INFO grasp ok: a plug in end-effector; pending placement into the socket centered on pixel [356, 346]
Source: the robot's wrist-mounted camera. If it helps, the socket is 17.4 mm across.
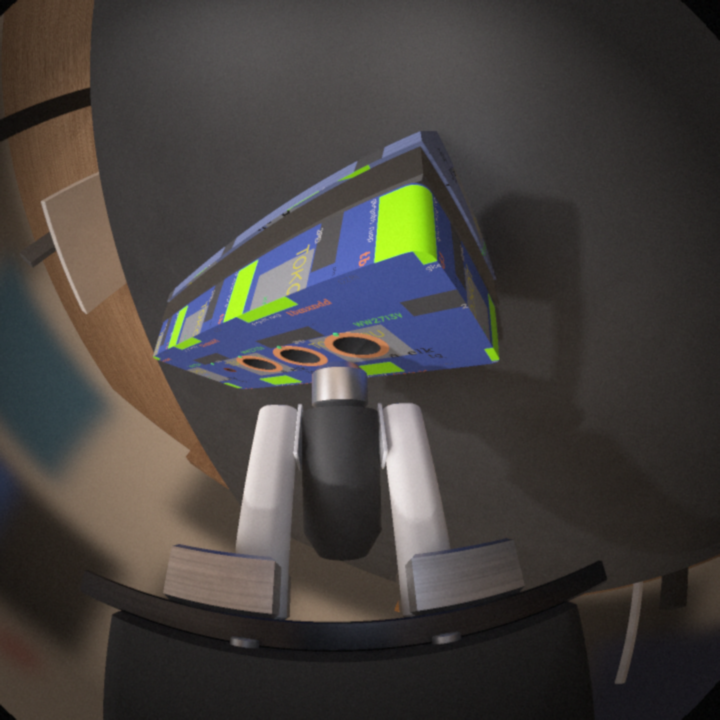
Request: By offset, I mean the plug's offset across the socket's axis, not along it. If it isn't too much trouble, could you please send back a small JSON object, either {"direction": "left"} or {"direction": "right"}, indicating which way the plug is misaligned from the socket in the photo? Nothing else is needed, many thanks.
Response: {"direction": "left"}
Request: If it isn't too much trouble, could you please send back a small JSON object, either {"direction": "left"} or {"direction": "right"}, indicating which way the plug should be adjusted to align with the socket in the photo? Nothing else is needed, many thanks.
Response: {"direction": "right"}
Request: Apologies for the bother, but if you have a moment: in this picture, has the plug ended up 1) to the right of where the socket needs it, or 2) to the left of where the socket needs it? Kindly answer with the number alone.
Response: 2
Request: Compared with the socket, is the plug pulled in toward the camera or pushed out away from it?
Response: Pulled in
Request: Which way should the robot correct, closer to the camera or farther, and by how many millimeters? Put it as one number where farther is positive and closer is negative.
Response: +13.0 mm
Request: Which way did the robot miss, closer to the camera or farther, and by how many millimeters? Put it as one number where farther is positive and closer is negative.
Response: -13.0 mm
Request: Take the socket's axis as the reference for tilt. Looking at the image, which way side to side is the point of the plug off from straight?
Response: Left
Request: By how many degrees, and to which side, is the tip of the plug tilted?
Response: 7° to the left
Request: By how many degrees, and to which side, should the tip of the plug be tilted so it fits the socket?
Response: 7° to the right
